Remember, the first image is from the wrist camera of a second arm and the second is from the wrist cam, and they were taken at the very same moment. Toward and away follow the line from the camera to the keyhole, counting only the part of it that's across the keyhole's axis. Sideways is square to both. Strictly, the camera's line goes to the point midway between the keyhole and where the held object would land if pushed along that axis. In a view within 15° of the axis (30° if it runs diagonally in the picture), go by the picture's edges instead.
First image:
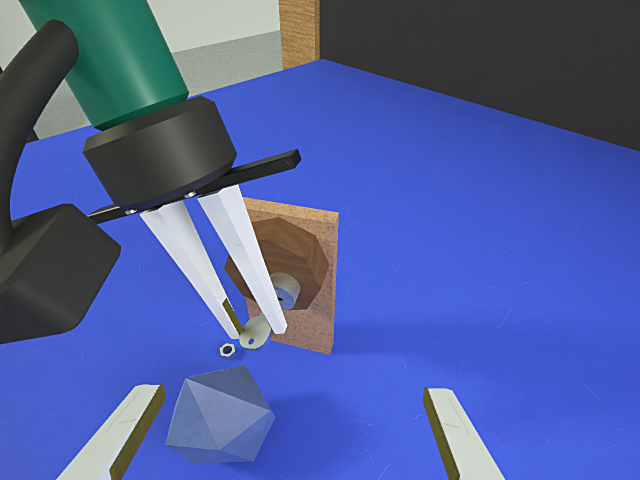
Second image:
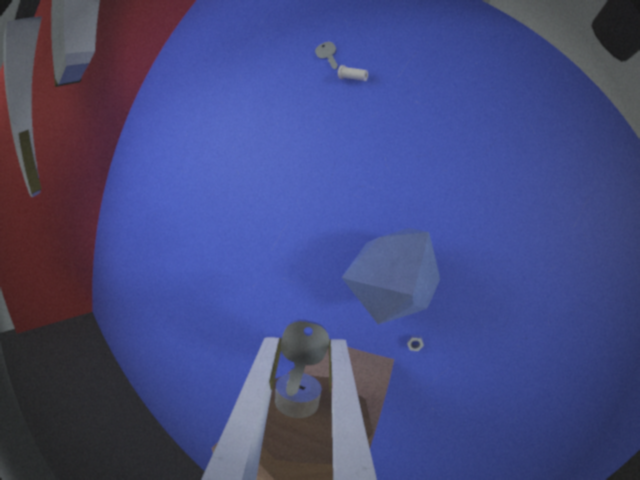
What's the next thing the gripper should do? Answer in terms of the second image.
Swing the held key's tail end 8° left and 10° toward the camera, pivoting on its tip. Turn it 22° clockwise, as seen from its tail end. Move the held key 4 mm right and 9 mm away from the camera. Then guide it straight in.
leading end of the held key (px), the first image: (276, 290)
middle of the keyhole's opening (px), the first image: (277, 298)
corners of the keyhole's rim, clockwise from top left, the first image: (272, 296), (282, 298), (282, 301), (272, 298)
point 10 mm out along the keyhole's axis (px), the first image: (272, 310)
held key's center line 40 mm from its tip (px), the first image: (250, 348)
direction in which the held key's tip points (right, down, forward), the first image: [0.32, -0.77, 0.55]
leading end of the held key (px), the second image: (289, 394)
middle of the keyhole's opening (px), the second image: (298, 386)
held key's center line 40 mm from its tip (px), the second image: (310, 323)
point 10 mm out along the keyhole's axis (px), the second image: (300, 372)
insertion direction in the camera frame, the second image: [-0.13, 0.98, 0.17]
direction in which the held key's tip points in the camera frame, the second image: [-0.27, 0.96, -0.02]
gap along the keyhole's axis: 2 mm
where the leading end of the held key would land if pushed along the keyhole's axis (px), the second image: (289, 396)
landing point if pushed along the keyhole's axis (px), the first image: (276, 289)
